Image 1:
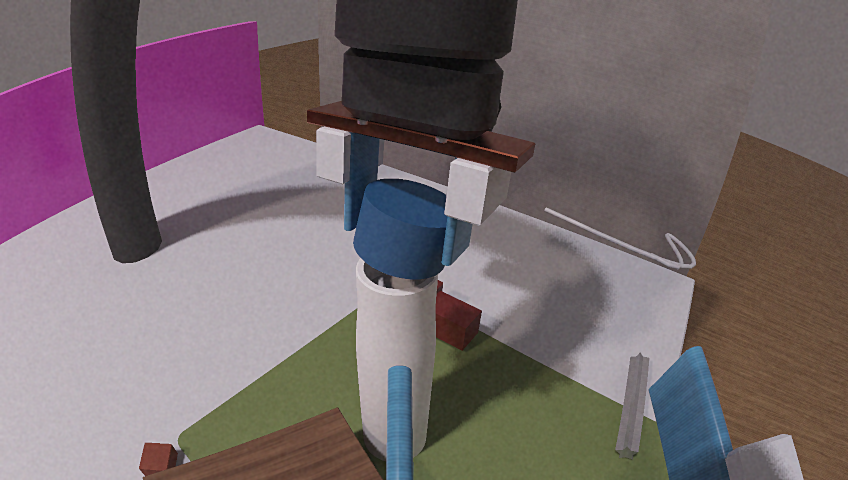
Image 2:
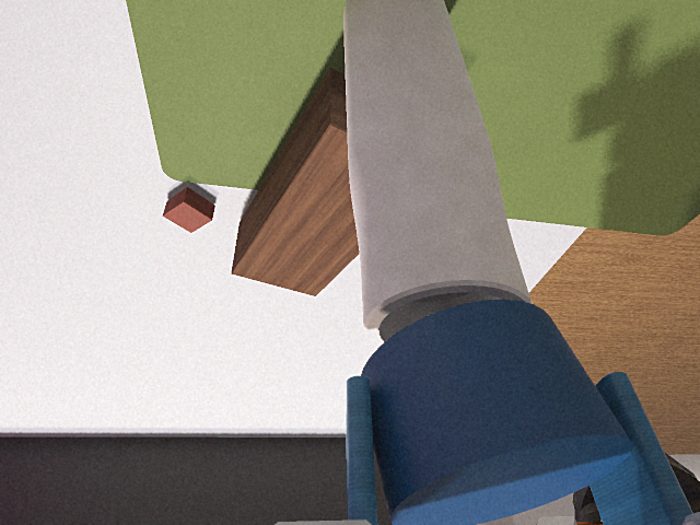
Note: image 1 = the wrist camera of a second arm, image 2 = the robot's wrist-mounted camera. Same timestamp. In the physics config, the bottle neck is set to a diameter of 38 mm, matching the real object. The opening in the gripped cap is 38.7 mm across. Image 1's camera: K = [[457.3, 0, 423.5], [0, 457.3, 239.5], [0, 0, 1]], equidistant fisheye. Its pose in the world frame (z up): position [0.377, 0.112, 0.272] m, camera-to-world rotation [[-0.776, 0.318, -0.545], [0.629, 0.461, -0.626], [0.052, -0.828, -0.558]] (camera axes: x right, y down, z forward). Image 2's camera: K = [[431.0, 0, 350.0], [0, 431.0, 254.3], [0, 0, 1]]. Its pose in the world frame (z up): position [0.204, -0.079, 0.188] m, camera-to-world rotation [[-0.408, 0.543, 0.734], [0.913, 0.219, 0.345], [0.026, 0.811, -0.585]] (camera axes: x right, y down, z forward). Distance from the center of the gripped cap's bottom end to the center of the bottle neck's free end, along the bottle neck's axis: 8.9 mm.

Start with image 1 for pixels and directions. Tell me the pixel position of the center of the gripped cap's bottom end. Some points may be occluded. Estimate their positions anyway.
(399, 250)

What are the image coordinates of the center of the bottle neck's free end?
(397, 267)

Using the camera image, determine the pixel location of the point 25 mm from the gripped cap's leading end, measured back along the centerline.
(414, 202)

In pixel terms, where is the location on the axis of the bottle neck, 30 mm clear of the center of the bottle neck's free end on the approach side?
(398, 210)

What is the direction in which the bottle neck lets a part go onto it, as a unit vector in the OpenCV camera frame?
[-0.05, 0.83, 0.56]

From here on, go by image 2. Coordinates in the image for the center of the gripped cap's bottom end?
(456, 363)

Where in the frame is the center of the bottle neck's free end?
(446, 327)

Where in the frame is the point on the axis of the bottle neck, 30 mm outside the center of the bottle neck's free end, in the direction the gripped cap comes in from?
(471, 472)

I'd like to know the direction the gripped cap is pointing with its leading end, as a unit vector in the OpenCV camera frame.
[-0.19, -0.69, 0.70]

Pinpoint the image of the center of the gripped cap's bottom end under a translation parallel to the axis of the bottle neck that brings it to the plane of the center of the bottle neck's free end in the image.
(449, 325)

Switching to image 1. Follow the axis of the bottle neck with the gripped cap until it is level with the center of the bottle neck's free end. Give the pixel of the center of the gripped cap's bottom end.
(399, 266)

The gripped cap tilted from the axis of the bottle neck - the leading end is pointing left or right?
Left

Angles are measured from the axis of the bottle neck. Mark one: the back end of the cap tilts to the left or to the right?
right

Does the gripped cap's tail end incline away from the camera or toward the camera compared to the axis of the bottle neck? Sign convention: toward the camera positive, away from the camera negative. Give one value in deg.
-4

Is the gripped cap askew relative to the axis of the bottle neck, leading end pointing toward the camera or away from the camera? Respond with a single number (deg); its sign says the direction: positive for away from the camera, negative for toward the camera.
-4
